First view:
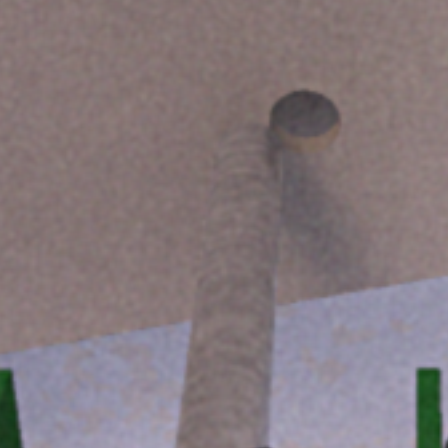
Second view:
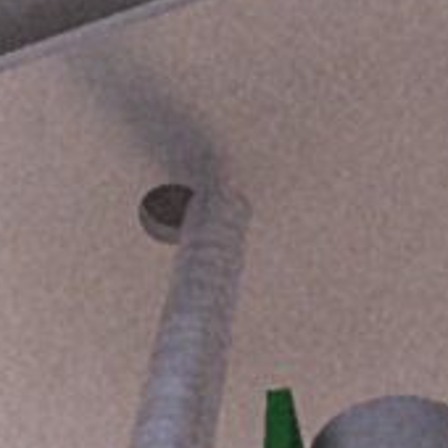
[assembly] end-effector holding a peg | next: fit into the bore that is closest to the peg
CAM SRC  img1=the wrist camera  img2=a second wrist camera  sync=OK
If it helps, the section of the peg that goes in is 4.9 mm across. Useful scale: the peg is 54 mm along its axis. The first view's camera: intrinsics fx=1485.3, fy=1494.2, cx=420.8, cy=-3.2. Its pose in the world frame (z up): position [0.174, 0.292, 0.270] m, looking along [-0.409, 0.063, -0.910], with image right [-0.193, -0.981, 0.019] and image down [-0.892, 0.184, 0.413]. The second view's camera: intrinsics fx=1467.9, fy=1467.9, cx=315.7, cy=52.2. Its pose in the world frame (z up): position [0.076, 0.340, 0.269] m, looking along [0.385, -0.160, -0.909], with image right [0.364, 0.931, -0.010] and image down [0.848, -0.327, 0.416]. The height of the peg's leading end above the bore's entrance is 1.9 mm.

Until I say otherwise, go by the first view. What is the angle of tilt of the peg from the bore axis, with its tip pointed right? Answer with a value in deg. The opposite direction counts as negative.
-2
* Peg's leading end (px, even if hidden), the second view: (220, 210)
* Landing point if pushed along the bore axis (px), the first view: (251, 133)
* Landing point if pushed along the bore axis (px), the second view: (222, 196)
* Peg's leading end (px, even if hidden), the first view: (249, 146)
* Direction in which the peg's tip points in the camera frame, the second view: [0.05, -0.42, 0.90]
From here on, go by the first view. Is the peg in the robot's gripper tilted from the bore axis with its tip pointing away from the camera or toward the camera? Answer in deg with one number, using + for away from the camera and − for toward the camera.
0
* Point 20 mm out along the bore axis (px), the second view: (141, 382)
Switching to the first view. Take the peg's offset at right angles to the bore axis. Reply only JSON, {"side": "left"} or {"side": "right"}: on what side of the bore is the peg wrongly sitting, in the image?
{"side": "left"}
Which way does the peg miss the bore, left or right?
left
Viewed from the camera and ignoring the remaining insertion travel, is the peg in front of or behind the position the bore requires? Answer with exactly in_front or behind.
behind
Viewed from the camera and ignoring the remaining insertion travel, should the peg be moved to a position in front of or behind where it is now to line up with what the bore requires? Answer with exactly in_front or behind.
in_front
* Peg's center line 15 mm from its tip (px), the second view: (194, 333)
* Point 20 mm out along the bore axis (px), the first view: (287, 286)
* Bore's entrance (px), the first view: (304, 122)
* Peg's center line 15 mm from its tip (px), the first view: (238, 268)
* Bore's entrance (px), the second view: (173, 214)
